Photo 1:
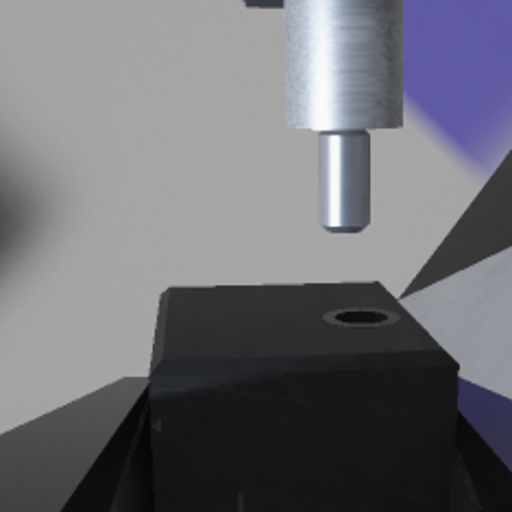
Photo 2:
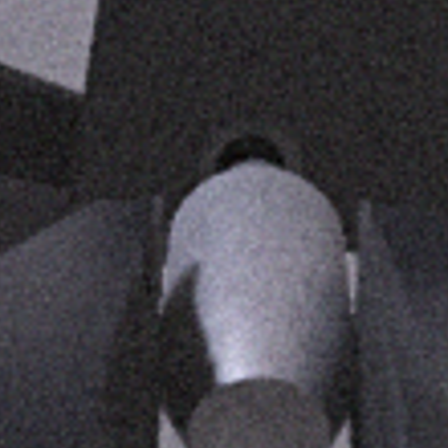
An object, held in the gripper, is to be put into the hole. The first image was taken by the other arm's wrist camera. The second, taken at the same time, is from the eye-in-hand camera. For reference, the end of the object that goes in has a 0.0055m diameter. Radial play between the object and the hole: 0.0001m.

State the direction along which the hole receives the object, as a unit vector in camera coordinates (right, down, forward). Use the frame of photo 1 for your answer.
[0.01, 1.00, 0.09]
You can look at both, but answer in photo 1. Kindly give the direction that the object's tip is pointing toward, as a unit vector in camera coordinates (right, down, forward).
[0.01, 1.00, 0.10]
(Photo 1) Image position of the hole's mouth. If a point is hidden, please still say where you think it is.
(361, 317)
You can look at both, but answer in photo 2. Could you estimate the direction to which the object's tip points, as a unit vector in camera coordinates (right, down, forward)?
[0.02, -0.16, 0.99]
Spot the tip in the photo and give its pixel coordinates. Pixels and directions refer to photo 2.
(255, 189)
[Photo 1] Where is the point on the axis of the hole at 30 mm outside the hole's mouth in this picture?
(361, 36)
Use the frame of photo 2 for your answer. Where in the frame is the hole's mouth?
(250, 167)
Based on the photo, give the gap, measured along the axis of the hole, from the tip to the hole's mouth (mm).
9.6
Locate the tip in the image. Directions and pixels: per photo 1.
(344, 230)
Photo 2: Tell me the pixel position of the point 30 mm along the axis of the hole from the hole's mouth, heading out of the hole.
(253, 330)
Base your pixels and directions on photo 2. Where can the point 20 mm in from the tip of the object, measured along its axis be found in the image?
(257, 302)
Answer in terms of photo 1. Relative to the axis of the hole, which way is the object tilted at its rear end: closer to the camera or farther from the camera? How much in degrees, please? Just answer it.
0.2° closer
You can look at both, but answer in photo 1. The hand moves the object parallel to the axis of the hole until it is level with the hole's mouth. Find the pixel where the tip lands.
(343, 318)
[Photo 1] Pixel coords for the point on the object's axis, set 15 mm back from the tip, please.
(344, 88)
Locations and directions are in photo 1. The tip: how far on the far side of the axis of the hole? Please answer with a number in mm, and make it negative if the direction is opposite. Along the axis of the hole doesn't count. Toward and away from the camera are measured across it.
-0.3
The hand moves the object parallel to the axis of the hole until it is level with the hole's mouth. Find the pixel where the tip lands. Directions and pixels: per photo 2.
(254, 146)
